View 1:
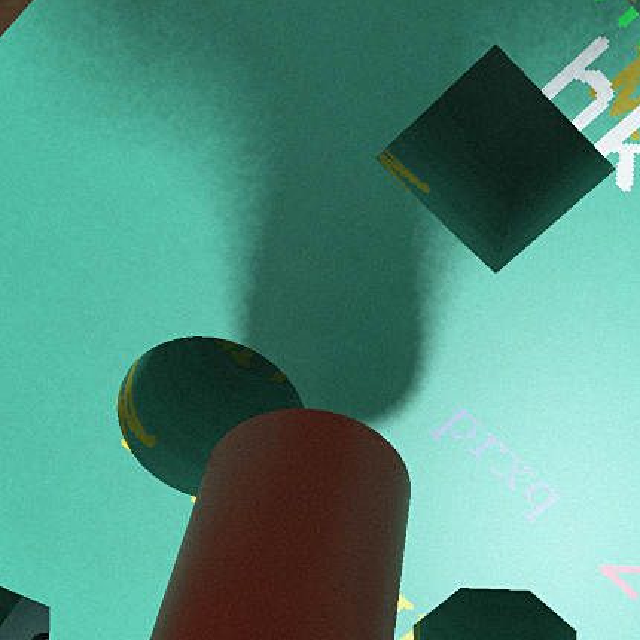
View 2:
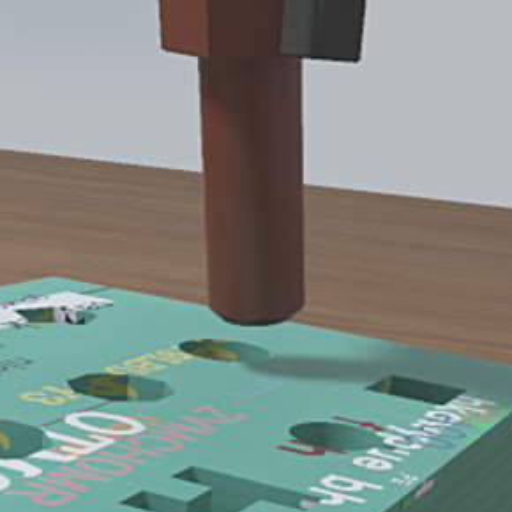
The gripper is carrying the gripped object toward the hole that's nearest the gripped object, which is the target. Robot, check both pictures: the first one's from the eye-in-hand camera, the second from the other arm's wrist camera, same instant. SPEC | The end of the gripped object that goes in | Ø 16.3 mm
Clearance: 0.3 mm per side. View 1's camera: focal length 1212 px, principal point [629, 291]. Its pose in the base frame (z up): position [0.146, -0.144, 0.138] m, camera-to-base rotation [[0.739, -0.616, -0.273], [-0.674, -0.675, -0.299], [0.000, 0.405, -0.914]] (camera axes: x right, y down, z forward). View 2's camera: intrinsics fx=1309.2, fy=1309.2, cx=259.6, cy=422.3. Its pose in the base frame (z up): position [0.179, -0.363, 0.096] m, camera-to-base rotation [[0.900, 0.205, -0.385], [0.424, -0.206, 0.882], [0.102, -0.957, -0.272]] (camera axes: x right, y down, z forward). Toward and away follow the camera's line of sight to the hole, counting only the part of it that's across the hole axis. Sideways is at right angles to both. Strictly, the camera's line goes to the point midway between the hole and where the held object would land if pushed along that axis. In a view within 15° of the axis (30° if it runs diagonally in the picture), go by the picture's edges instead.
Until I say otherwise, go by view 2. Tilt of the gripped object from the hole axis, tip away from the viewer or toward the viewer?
Away

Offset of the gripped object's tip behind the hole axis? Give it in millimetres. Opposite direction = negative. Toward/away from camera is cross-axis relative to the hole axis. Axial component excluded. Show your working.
View 2: tip at [256, 314], hole at [225, 350]
View 1: tip at [313, 470], hole at [212, 421]
Let g be the gap along the axis, d the offset away from view 2's camera, and s the offset to the right in view 2
s ≈ 4.8 mm
In view 2 it looks 6.4 mm out along the axis: 0.98 g + 0.22 d = 6.4
In view 1 it looks 8.9 mm across the axis (right is positive): -0.98 d - 0.2 s = 8.9
Solving: g = 8.8 mm, d = -10.1 mm
So: -10.1

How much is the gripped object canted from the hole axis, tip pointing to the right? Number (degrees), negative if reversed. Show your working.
Tip at [256, 314]
30 mm back along its center line: [252, 135]
If it were straight, that would be at [275, 133]
The difference has a component of 23.1 px to the left
At about 6.25 px/mm, that's 23.1 / 6.25 = 3.7 mm
Its back end leans asin(3.7 / 30) = 7° that way, so its tip points to the right
So: 7

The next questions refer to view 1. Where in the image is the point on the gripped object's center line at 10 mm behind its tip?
[293, 559]

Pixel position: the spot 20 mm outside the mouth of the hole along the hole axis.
[127, 556]

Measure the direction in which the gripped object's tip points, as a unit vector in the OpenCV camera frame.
[-0.07, -0.55, 0.83]

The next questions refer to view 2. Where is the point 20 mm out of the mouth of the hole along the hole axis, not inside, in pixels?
[236, 238]

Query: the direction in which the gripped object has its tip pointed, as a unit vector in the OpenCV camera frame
[0.02, 0.92, 0.39]

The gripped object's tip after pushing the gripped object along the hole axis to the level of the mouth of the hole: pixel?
[251, 366]

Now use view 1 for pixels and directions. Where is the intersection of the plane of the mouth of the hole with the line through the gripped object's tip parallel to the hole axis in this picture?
[336, 416]

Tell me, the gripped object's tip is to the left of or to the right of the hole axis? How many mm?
9.4 mm right
